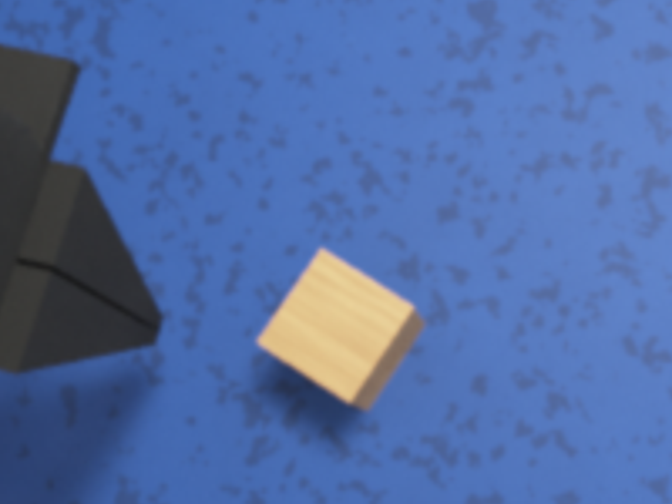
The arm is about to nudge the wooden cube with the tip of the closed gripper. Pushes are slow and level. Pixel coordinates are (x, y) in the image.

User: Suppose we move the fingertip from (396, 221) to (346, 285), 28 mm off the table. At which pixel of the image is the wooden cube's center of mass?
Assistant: (345, 332)

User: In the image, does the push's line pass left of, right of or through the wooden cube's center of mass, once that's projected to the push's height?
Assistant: Left of it

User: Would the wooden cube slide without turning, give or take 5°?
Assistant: No.
